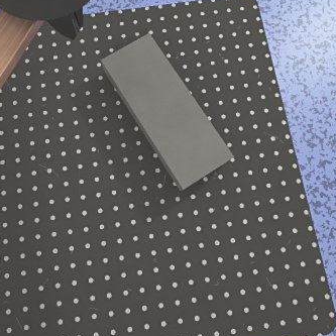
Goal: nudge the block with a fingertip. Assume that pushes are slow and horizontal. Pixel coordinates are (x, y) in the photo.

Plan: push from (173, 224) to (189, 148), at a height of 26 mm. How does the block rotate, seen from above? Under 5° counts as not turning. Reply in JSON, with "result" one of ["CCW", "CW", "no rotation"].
{"result": "CCW"}
